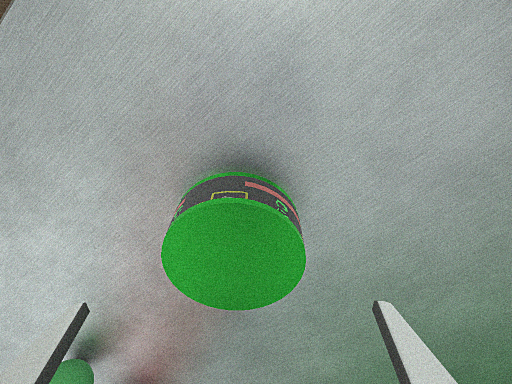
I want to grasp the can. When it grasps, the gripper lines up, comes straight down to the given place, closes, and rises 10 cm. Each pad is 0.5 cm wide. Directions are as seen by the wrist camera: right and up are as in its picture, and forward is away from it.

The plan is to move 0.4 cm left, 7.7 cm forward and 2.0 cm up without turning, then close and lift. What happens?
It's held firmly, and lifts cleanly.

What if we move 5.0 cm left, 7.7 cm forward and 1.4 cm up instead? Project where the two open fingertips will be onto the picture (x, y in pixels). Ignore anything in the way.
[76, 235] and [241, 233]

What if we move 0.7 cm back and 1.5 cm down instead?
[77, 358] and [380, 357]

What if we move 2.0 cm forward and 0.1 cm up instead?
[115, 285] and [353, 282]

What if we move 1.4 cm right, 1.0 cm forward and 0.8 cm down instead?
[139, 316] and [399, 315]

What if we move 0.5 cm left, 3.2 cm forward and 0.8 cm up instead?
[114, 263] and [333, 261]

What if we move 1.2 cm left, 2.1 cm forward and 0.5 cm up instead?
[88, 276] and [324, 274]

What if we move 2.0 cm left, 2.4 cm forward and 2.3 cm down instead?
[73, 337] and [305, 336]
